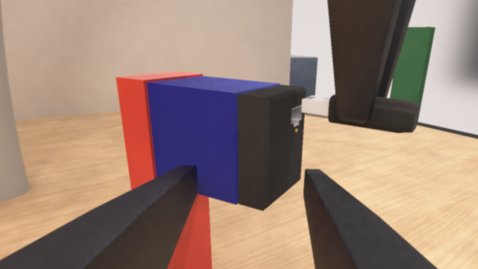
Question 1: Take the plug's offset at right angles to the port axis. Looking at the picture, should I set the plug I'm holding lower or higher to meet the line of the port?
lower
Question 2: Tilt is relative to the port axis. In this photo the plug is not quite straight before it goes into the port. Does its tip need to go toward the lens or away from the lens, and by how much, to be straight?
Toward the lens, 3°
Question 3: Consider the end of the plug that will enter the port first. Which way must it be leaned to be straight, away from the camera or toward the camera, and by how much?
Toward the camera, 3°
